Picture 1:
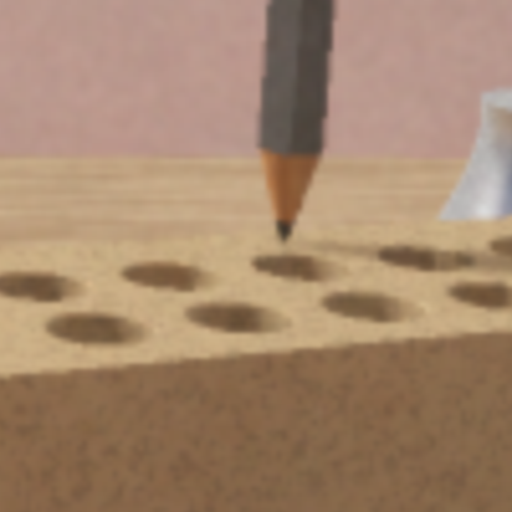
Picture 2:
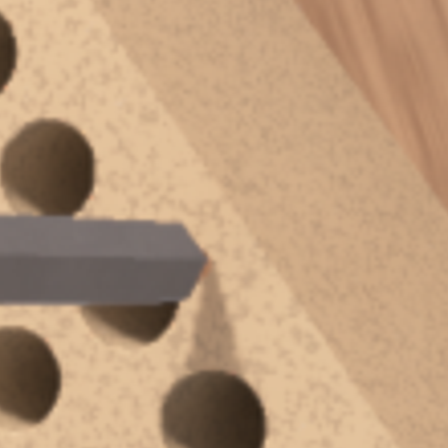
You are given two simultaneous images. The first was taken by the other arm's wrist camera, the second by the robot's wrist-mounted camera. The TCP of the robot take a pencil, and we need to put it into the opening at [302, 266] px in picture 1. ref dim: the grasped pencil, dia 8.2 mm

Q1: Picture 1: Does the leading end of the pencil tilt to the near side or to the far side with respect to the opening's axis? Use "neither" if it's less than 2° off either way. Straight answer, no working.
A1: neither

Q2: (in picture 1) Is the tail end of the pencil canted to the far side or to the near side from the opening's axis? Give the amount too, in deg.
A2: 0°

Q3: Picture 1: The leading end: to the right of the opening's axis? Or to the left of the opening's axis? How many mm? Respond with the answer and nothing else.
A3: Left, 2.3 mm

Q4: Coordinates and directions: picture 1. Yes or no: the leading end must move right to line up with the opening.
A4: Yes

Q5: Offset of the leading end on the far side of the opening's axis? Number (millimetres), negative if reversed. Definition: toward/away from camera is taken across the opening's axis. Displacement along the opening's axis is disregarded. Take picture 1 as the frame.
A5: 8.7

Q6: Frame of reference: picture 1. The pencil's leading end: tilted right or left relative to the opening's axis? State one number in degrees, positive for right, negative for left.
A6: 0
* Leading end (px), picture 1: (283, 242)
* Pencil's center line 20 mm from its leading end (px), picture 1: (297, 61)
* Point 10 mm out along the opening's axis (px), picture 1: (309, 174)
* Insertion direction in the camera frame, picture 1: [-0.06, 0.96, 0.27]
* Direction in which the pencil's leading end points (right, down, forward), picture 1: [-0.07, 0.96, 0.26]
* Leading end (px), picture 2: (210, 263)
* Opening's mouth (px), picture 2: (126, 295)
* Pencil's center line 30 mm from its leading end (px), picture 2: (70, 261)
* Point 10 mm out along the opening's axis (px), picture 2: (81, 295)
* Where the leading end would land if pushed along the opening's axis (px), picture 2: (210, 263)
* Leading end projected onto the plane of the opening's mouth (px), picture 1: (283, 243)
